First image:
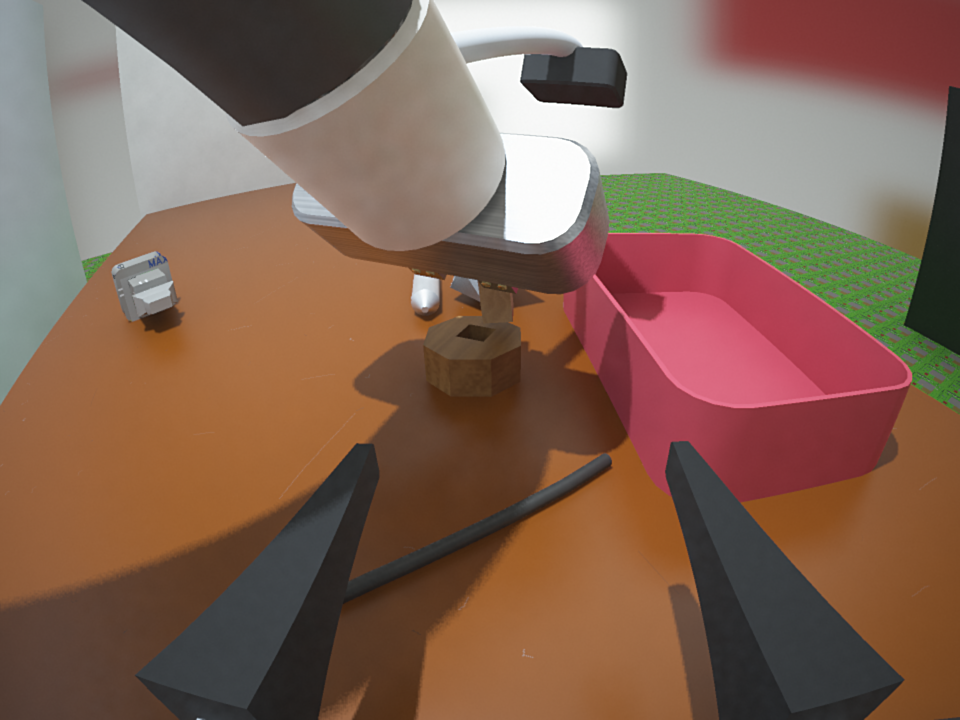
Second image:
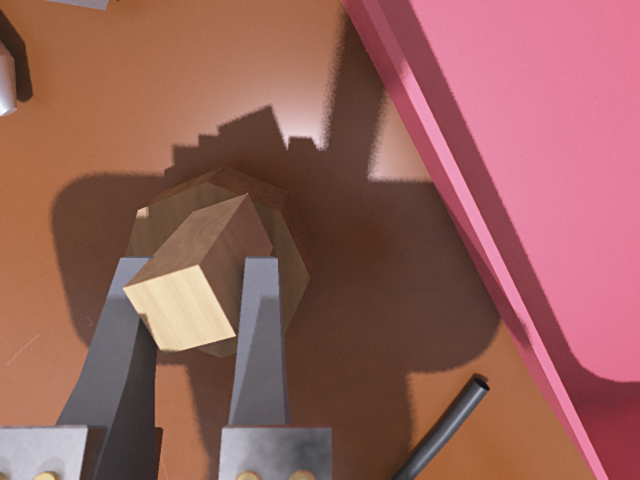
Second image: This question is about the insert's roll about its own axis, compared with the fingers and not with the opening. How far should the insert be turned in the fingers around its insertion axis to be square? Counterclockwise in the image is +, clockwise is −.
-21°
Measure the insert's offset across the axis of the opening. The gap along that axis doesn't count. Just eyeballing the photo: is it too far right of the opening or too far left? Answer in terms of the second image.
It's too far right.
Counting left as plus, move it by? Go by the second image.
8.4 mm
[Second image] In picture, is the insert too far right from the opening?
Yes
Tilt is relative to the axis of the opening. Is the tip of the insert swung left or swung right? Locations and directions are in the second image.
It's swung right.
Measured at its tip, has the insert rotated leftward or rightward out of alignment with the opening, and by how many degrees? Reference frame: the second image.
Rightward, 4°
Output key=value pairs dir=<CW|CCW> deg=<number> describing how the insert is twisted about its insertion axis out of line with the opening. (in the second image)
dir=CCW deg=20
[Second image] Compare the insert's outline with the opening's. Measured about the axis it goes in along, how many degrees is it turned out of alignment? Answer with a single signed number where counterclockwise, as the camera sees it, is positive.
+20 degrees
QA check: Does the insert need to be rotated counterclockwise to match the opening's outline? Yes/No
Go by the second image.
No
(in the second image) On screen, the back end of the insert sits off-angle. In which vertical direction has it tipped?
Down
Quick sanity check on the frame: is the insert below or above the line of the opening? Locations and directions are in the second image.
Above
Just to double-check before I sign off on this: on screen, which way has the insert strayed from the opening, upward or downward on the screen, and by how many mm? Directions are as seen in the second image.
Upward, 12.5 mm
